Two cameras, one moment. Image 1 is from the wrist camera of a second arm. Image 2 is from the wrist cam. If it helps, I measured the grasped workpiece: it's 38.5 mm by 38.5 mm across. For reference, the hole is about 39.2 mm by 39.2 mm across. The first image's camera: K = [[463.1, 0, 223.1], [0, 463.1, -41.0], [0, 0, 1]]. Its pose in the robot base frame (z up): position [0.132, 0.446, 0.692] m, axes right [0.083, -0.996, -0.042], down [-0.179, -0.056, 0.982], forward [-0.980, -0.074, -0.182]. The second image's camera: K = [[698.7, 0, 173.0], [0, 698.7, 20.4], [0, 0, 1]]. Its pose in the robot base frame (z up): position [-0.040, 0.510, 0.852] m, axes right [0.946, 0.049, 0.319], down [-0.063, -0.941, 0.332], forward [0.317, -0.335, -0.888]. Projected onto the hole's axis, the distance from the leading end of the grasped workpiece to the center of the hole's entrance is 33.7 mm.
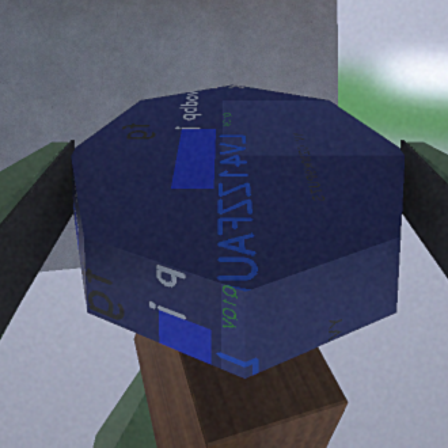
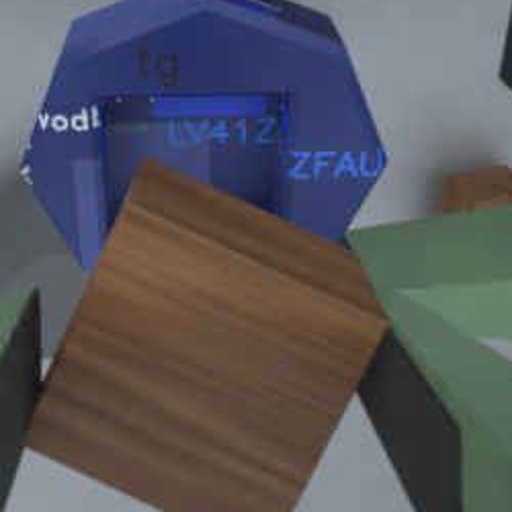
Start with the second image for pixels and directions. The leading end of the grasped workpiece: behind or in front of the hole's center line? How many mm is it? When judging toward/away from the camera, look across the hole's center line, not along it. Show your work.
The second image: leading end at [202, 303], hole at [194, 181]
The first image: leading end at [246, 333], hole at [246, 212]
Let g be the gap along the axis, d the offset away from the second image's camera, and s the offset to the right in the second image
s ≈ 0.0 mm
In the second image it looks 20.2 mm out along the axis: 0.59 g + 0.81 d = 20.2
In the first image it looks 27.3 mm out along the axis: 0.81 g + 0.59 s = 27.3
Solving: g = 33.7 mm, d = 0.4 mm
Answer: behind, 0.4 mm
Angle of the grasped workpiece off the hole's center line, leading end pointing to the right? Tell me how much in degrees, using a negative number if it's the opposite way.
3
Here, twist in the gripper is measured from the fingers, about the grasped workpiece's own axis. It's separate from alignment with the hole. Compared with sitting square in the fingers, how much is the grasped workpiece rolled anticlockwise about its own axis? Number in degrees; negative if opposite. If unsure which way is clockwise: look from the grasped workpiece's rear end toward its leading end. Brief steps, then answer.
Across its leading end, its midline runs from [101, 256] to [304, 350]
Square in the fingers, that would run from [92, 302] to [314, 304]
So it's rolled about 25° clockwise
Answer: -25
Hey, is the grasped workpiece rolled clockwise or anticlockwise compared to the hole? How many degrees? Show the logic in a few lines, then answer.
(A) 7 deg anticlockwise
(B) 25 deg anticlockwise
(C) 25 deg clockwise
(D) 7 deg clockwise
Across its leading end, its midline runs from [101, 256] to [304, 350]
Matched to the hole, that would run from [92, 300] to [314, 305]
So it's rolled about 25° clockwise
Answer: C
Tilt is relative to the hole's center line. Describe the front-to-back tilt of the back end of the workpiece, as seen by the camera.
Leaning toward the camera
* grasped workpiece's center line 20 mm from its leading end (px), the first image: [222, 392]
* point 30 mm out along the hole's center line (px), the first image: [245, 320]
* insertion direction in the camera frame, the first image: [0.00, -0.99, -0.13]
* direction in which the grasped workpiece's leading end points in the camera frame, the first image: [0.31, -0.93, -0.19]
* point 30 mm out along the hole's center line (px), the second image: [201, 285]
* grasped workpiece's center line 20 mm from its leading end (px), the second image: [199, 372]
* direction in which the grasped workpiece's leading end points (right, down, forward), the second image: [0.06, -0.09, 0.99]
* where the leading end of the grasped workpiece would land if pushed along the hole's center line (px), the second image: [194, 182]
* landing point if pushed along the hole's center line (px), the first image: [247, 212]
